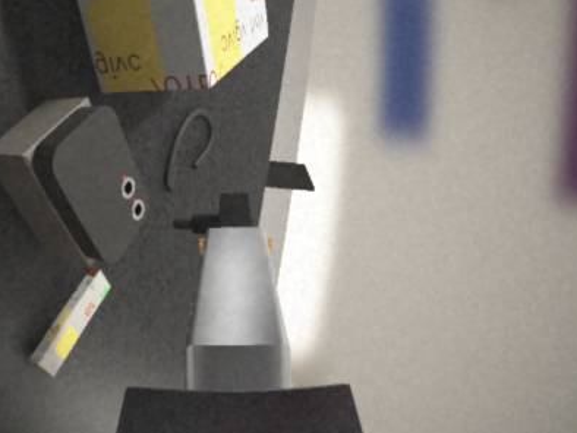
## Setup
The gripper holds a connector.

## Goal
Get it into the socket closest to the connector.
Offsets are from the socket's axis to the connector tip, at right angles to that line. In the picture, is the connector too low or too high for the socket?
It's too low in the picture.
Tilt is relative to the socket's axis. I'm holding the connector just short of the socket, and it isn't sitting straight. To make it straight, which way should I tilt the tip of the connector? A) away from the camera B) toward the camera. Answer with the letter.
B
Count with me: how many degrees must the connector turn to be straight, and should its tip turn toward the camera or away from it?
3 degrees, toward the camera.
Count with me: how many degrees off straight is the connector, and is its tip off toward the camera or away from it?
3 degrees, away from the camera.
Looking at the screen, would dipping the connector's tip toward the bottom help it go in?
No
